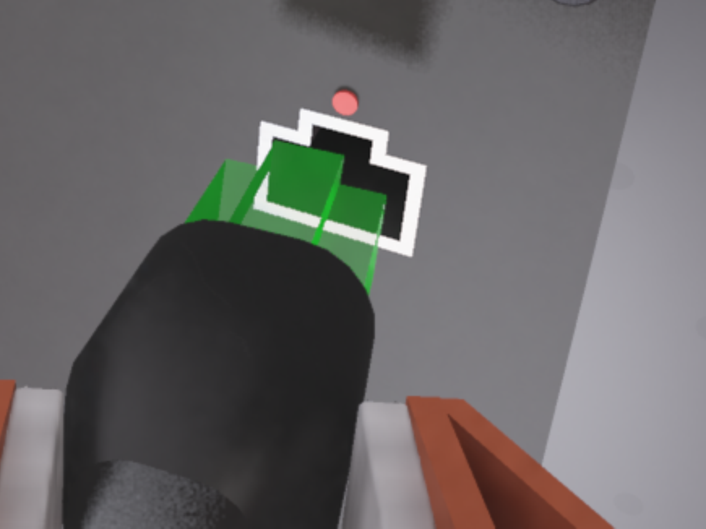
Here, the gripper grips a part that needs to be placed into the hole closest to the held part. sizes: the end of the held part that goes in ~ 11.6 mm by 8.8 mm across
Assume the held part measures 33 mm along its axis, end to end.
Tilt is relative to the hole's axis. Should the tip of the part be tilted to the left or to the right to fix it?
The tip should be tilted to the right.

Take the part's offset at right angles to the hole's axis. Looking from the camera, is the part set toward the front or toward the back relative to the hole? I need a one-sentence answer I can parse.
It is set toward the front.

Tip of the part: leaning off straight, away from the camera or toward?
Away

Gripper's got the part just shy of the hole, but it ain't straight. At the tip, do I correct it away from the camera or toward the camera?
Toward
